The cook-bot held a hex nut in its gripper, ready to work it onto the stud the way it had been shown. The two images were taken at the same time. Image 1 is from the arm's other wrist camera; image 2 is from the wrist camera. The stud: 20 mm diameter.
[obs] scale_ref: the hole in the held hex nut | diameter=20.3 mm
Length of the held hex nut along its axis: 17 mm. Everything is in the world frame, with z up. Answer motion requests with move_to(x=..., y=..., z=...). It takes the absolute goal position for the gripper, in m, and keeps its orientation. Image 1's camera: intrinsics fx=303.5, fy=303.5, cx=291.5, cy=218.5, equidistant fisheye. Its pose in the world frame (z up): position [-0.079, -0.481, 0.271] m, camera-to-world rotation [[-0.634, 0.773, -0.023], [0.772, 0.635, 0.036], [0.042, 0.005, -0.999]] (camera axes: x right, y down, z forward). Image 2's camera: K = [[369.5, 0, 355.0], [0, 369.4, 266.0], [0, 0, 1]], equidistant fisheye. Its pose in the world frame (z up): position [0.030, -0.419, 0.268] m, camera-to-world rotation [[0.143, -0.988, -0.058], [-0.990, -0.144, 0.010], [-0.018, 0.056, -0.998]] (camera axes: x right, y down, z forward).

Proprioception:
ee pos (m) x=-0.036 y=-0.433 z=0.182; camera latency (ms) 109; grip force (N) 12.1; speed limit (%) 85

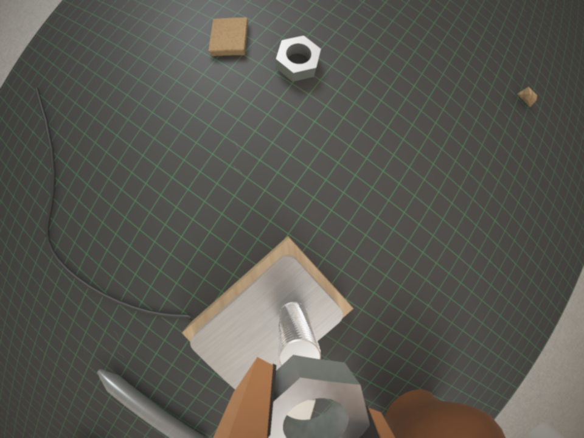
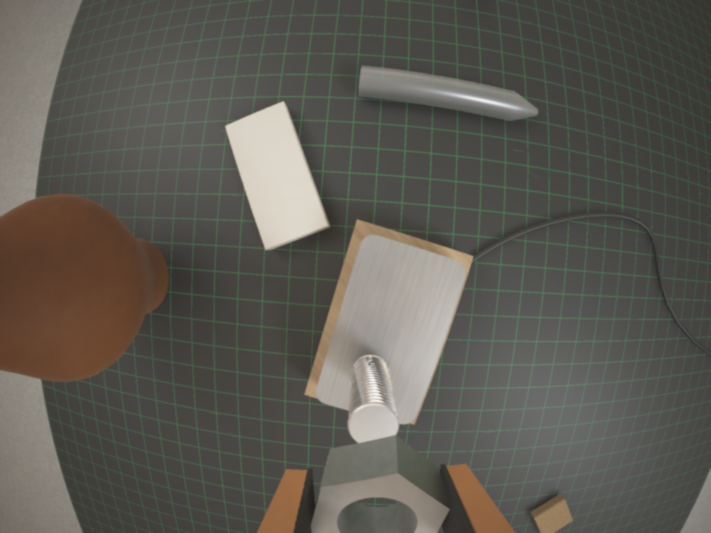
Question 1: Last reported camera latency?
109 ms

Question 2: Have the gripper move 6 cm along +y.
move_to(x=-0.036, y=-0.373, z=0.182)
